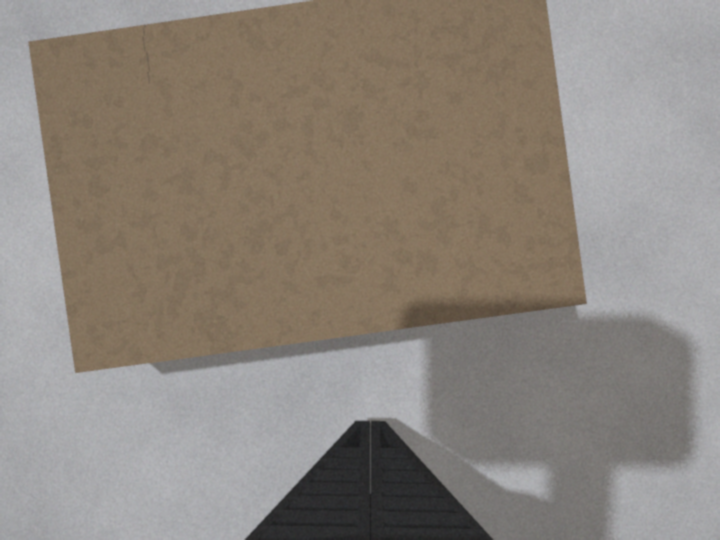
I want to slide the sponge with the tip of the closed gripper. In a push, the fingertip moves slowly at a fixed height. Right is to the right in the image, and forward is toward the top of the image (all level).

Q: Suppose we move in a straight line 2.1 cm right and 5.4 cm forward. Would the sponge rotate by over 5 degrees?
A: Yes.

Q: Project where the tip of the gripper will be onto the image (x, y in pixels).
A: (460, 201)
